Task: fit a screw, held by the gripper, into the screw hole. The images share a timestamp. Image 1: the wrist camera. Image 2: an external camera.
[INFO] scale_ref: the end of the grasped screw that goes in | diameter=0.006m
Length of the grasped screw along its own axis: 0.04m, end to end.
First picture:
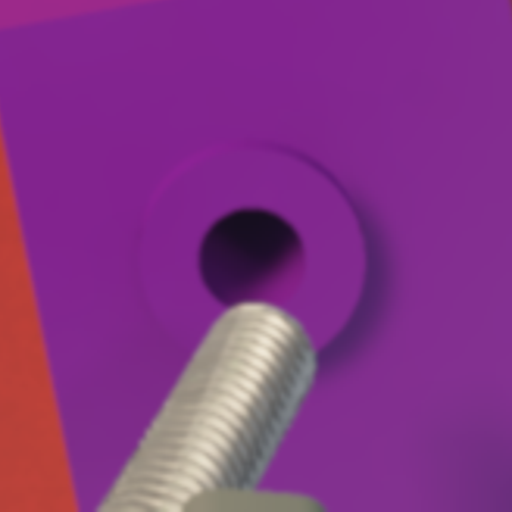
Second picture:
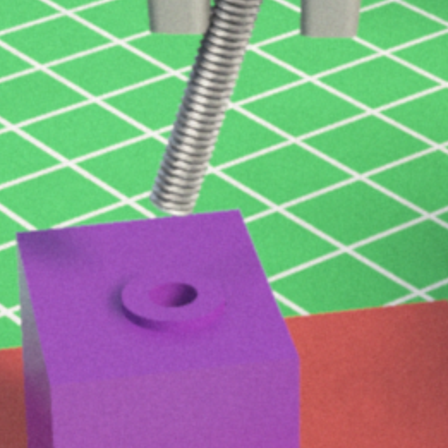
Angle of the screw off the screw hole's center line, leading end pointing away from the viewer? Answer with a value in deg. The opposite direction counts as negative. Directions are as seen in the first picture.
-1
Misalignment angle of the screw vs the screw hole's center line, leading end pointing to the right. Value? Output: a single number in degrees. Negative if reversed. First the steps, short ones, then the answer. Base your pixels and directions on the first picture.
Leading end at x=263, y=354
10 mm back along its center line: x=210, y=445
If it were straight, that would be at x=273, y=439
The difference has a component of 63.1 px to the left
At about 20.03 px/mm, that's 63.1 / 20.03 = 3.2 mm
Its back end leans asin(3.2 / 10) = 19° that way, so its leading end points to the right
Final answer: 19
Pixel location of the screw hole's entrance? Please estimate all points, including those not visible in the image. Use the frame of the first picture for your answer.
x=252, y=260
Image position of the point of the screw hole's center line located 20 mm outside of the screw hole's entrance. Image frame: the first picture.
x=270, y=414
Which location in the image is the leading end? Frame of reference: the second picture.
x=170, y=205
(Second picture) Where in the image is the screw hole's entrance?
x=173, y=294
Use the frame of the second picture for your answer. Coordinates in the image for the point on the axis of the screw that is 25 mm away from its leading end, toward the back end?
x=229, y=26
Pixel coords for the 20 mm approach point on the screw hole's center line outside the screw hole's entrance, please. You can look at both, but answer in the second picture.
x=168, y=153
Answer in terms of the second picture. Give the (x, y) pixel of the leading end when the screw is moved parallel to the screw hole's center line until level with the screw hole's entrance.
x=173, y=294
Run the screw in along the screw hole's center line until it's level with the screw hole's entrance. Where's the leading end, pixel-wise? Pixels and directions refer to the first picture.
x=252, y=260
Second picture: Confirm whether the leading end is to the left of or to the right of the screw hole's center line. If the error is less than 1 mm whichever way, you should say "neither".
neither
